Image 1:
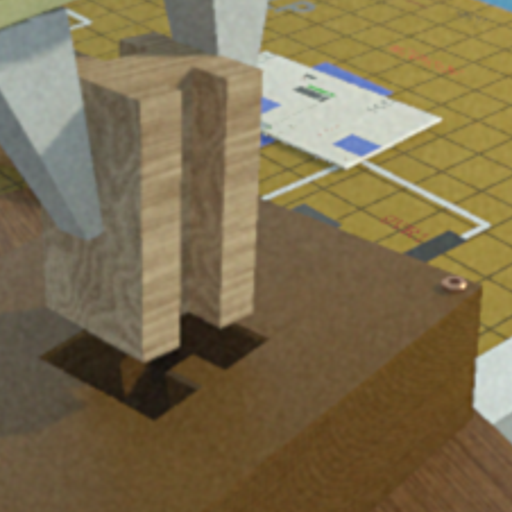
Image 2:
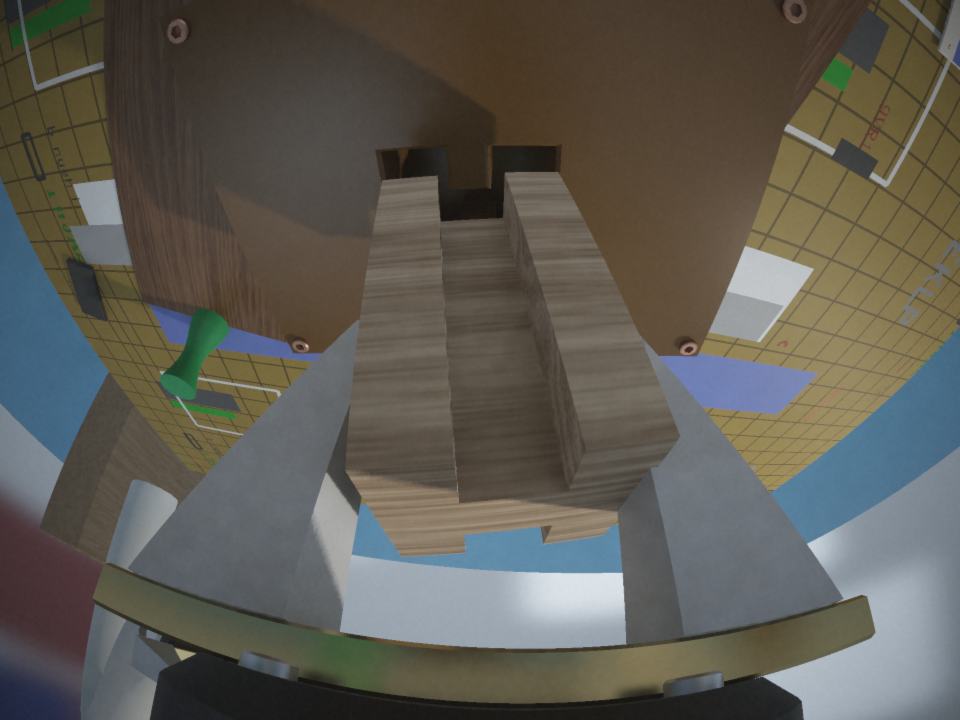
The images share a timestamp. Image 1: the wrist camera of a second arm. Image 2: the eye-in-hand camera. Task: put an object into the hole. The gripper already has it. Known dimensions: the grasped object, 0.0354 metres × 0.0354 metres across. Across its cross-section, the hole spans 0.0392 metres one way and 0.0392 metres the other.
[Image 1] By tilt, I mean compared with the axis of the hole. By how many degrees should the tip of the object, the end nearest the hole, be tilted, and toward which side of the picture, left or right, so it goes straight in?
7° to the right
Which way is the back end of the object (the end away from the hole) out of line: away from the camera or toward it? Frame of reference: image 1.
Away from the camera
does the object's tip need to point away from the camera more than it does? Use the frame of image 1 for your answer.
yes
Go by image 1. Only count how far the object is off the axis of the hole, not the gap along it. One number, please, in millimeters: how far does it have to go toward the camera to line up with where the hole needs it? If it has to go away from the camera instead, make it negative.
+1.0 mm
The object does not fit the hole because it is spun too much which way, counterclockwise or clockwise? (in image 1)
clockwise
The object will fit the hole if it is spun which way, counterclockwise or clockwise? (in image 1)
counterclockwise
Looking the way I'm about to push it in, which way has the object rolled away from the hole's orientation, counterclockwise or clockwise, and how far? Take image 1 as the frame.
Clockwise, 3°.
